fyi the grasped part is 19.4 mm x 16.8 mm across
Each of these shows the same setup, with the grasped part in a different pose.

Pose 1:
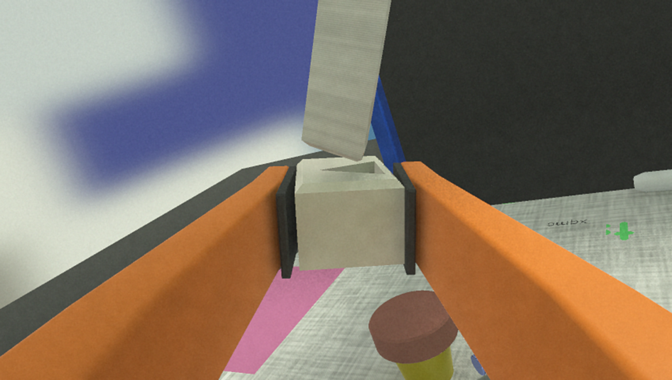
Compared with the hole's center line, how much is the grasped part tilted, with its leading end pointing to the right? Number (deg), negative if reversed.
-10
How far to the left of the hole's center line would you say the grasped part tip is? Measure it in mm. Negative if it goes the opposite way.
+4.3
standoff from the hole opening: 6.4 mm

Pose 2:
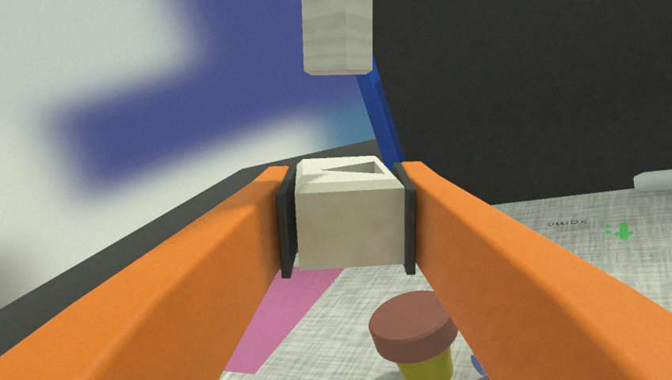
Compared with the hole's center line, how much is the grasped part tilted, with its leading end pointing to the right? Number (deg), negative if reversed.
-1
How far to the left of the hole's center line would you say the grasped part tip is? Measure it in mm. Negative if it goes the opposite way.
+4.2
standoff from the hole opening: 25.9 mm

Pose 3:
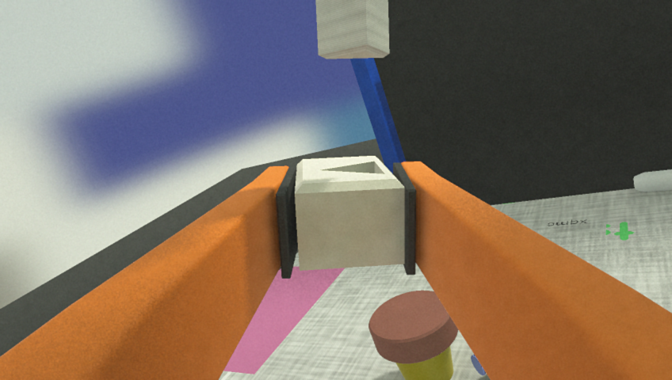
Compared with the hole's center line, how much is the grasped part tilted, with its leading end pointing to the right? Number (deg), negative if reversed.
0
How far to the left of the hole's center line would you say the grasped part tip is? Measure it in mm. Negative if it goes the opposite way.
-0.6
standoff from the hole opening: 30.4 mm

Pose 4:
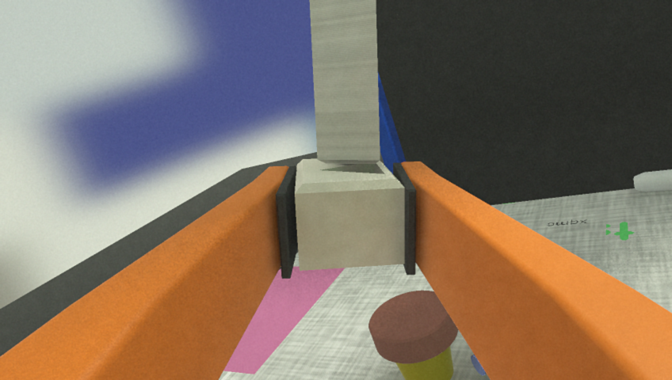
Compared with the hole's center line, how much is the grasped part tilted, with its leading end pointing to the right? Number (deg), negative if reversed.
0
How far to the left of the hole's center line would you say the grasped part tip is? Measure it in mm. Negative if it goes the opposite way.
+0.9
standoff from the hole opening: 1.0 mm

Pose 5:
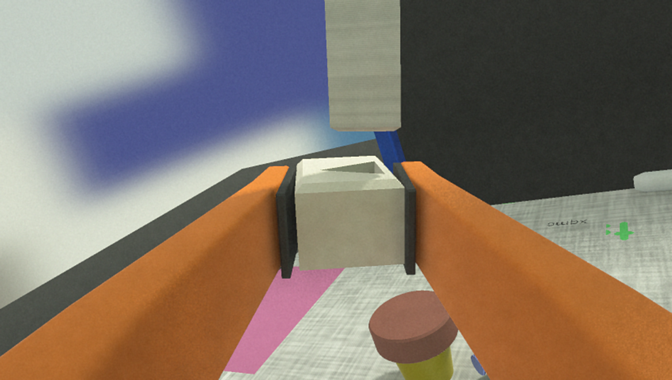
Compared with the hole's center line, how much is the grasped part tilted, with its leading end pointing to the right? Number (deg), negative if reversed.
0
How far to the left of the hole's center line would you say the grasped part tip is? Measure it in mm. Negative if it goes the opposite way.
-3.1
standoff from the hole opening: 10.8 mm
